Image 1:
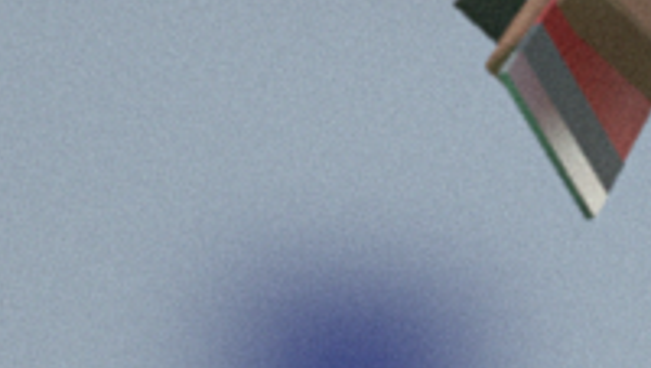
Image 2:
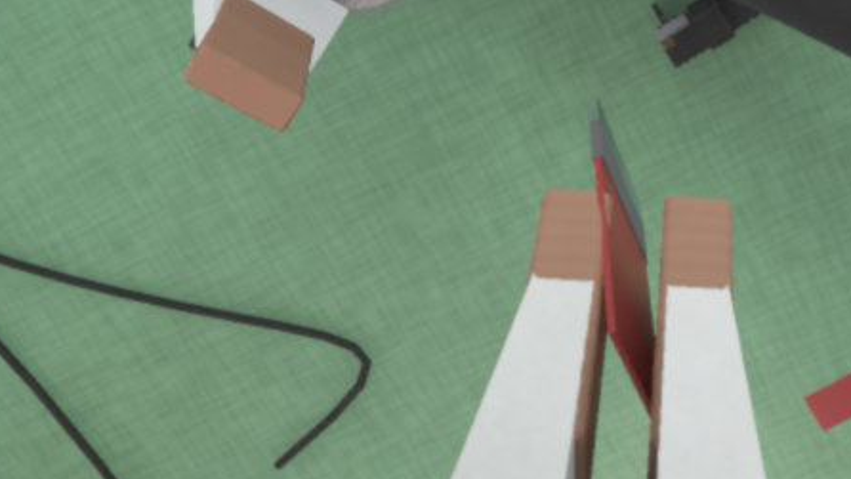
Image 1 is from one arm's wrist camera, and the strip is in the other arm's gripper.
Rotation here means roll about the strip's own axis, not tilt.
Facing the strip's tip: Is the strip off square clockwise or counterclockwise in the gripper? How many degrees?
clockwise, 18.2°
